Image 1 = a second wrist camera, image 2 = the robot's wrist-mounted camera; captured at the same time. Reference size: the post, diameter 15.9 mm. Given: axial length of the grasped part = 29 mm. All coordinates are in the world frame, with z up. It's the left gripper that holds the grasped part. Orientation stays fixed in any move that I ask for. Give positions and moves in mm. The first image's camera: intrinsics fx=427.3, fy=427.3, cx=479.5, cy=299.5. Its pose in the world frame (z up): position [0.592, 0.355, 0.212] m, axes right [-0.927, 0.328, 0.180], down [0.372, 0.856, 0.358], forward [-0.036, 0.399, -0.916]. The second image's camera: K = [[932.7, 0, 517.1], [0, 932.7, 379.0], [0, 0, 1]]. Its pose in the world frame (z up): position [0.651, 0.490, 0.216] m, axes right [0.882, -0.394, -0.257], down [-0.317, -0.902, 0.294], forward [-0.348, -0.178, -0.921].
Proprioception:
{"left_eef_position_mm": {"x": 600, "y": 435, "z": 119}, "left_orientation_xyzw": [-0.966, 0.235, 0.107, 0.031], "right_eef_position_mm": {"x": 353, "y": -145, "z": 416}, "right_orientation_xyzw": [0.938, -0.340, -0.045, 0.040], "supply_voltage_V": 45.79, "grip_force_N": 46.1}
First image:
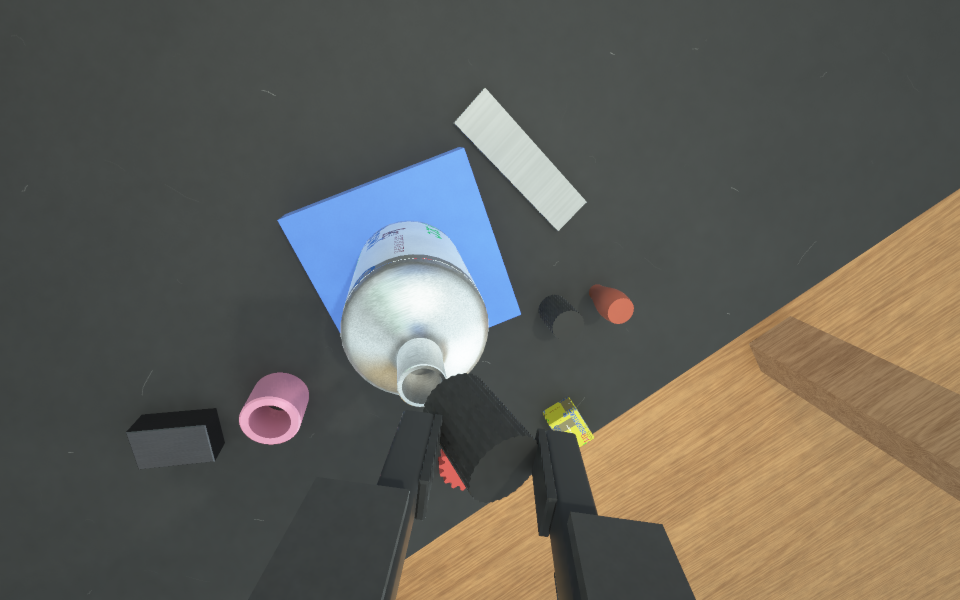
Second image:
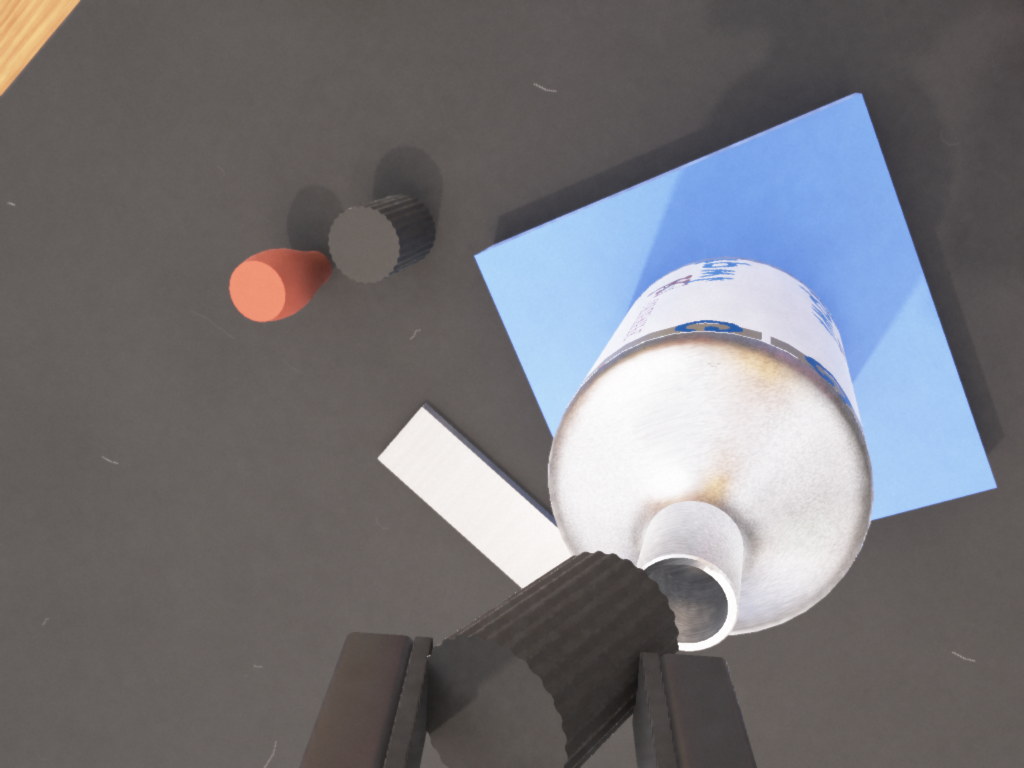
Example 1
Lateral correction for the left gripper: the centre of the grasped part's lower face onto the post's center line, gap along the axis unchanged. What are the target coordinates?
{"x": 608, "y": 431, "z": 119}
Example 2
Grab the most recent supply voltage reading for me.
45.79 V
